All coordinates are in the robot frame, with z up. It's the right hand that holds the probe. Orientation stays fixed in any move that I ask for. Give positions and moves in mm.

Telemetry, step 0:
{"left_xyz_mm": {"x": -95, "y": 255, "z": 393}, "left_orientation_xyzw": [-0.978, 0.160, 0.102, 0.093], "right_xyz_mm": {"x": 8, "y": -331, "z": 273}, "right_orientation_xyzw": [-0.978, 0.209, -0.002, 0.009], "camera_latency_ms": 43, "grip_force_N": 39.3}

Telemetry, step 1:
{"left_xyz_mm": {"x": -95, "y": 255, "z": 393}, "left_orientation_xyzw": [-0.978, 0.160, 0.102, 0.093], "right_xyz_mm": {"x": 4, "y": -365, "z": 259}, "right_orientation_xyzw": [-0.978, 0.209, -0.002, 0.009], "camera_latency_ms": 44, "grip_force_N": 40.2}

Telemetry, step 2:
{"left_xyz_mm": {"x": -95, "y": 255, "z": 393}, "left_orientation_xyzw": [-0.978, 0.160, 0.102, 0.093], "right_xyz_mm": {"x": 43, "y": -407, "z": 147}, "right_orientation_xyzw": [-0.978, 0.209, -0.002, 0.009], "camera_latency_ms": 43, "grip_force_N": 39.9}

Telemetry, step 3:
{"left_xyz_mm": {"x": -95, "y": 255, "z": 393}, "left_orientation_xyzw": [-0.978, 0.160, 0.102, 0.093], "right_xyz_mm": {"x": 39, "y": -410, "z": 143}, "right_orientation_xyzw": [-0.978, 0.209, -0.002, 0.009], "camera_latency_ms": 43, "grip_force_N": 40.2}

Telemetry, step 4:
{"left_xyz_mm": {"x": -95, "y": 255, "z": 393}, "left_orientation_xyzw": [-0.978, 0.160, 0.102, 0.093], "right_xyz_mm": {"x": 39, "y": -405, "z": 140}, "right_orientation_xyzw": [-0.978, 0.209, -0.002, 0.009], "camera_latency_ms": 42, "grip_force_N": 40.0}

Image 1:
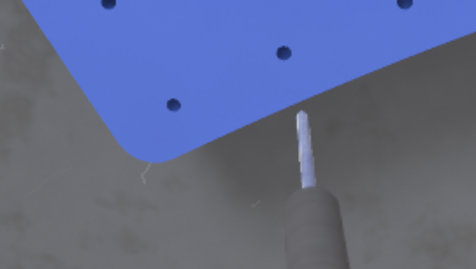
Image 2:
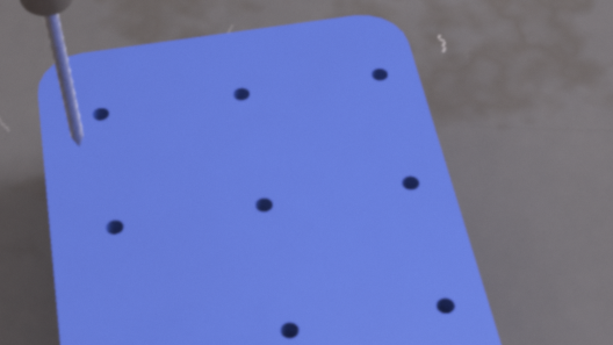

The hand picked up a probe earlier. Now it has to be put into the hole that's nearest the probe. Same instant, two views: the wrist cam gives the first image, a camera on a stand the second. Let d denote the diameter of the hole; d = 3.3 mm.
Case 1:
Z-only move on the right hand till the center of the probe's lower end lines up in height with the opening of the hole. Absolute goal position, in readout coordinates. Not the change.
{"x": 39, "y": -405, "z": 111}
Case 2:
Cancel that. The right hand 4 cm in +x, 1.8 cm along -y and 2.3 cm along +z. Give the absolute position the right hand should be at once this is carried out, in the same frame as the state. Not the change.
{"x": 79, "y": -423, "z": 163}
